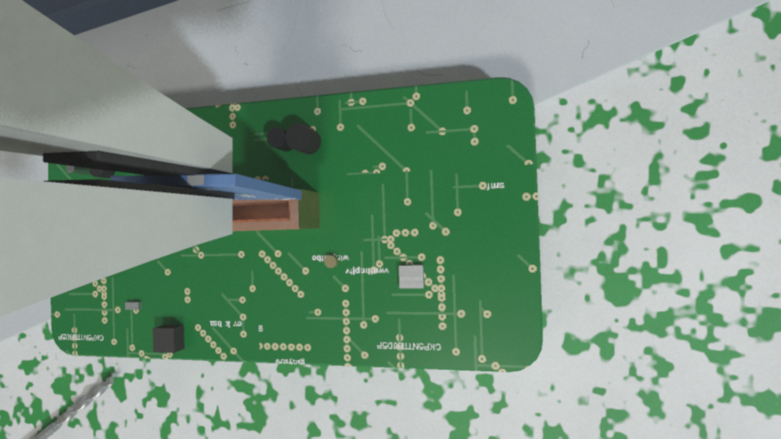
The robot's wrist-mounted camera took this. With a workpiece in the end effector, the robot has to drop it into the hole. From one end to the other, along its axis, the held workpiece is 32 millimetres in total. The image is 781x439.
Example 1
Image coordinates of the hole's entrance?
(239, 211)

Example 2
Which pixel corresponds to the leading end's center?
(254, 195)

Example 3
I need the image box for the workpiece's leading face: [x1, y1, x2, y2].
[209, 190, 301, 200]

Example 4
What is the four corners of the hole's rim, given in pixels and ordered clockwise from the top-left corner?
(193, 204), (287, 200), (288, 218), (193, 221)

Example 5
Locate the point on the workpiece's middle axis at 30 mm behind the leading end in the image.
(177, 181)

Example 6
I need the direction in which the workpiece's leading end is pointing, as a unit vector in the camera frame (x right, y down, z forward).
[0.16, 0.03, 0.99]

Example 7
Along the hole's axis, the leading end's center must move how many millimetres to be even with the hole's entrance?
2.1 mm

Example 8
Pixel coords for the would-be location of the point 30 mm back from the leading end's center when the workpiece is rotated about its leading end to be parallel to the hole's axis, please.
(169, 185)

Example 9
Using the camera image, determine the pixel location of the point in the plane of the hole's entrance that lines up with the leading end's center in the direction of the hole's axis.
(259, 196)

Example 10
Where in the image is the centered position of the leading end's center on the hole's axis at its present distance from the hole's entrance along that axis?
(234, 211)

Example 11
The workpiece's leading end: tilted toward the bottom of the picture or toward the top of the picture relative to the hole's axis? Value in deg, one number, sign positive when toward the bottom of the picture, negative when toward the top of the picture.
1

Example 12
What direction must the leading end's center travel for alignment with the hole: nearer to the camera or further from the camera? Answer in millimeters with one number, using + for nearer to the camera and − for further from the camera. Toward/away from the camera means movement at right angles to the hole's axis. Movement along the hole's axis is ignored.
-5.1

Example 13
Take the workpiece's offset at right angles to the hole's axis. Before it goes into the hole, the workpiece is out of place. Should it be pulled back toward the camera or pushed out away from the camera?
Pushed out

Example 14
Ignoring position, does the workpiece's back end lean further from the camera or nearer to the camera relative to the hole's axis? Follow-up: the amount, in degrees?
nearer, 3°
